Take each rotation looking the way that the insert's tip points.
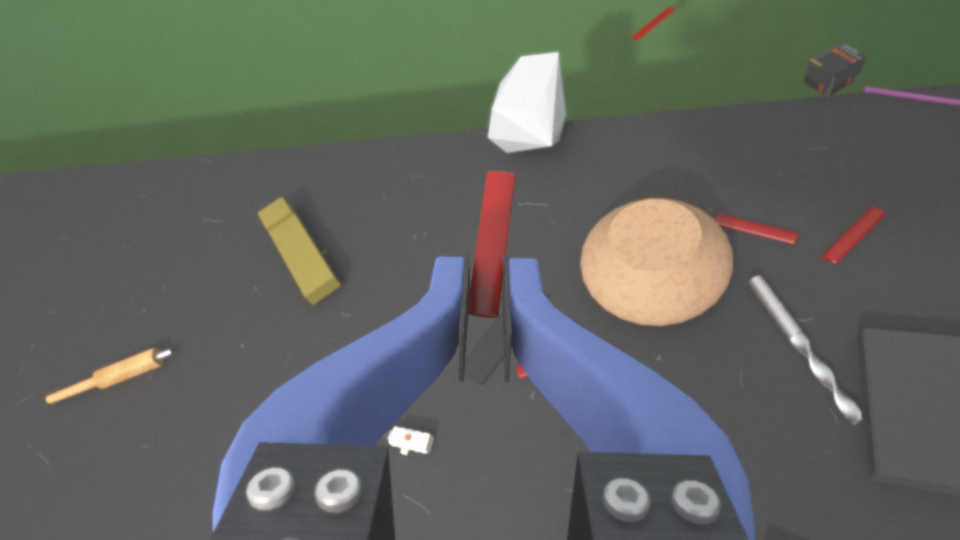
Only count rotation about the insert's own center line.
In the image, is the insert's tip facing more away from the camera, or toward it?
away
